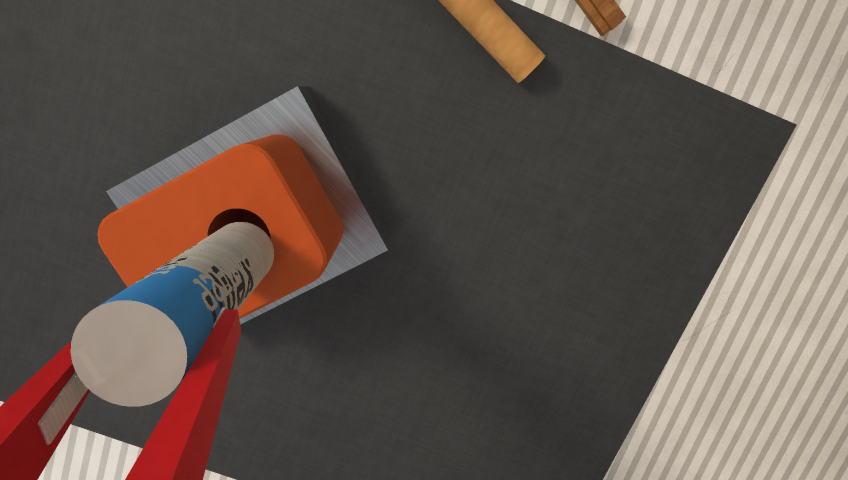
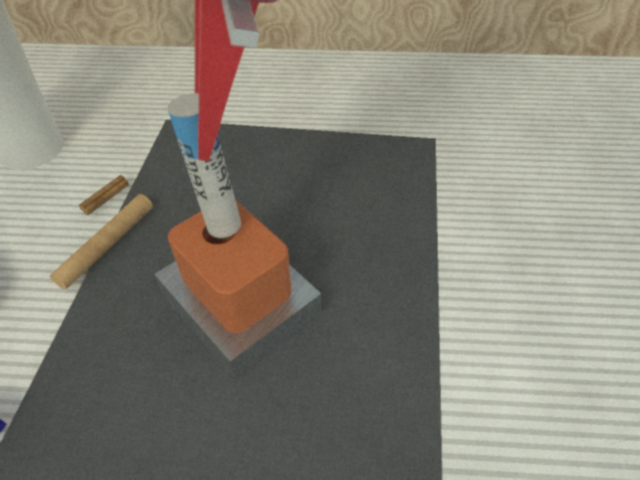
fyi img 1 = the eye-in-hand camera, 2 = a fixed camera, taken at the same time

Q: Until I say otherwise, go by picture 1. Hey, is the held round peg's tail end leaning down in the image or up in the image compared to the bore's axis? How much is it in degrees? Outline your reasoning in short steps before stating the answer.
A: Leading end at [242, 253]
50 mm back along its center line: [194, 295]
If it were straight, that would be at [183, 306]
The difference has a component of 10.0 px up in the image
At about 3.73 px/mm, that's 10.0 / 3.73 = 2.7 mm
Its tail end leans asin(2.7 / 50) = 3° that way, so its leading end points down in the image
=> 3° up

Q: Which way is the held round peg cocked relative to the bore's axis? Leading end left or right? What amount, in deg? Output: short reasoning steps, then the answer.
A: Leading end at [242, 253]
50 mm back along its center line: [194, 295]
If it were straight, that would be at [183, 306]
The difference has a component of 11.5 px right
At about 3.94 px/mm, that's 11.5 / 3.94 = 2.9 mm
Its tail end leans asin(2.9 / 50) = 3° that way, so its leading end points left
=> 3° left

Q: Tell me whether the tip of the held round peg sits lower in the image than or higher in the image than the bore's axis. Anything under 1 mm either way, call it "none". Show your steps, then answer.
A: Leading end at [242, 253], bore at [239, 239]
Gap along the axis ≈ 3.3 mm
Pushed straight in, it lands at [244, 250]
Its miss has a component of 11.2 px down in the image
Scale that way ≈ 2.84 px/mm
Offset = 11.2 / 2.84 = 3.9 mm
=> lower

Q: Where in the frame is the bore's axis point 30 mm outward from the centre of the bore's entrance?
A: [208, 264]

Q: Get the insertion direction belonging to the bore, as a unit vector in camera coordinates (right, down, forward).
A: [0.00, -0.25, 0.97]

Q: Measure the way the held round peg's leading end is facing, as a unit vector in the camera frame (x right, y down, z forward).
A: [-0.06, -0.19, 0.98]

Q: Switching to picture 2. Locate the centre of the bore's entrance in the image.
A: [219, 231]

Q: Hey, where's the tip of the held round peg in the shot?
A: [224, 225]

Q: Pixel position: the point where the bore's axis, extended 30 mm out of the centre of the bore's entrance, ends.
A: [211, 198]

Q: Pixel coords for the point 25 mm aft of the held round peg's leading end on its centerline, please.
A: [215, 196]

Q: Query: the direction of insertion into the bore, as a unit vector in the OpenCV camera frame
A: [0.01, 0.65, 0.76]

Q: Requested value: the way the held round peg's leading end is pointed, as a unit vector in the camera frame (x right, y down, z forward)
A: [0.08, 0.68, 0.73]

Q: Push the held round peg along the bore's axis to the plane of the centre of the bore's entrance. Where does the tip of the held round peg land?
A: [225, 228]
